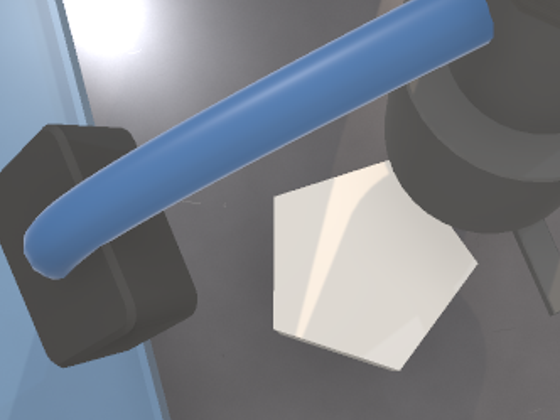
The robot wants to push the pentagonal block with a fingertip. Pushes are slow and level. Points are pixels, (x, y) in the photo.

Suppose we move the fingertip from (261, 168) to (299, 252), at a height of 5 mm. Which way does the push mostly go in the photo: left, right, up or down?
down

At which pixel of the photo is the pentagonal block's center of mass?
(363, 269)

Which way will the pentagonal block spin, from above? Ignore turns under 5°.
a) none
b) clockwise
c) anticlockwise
c
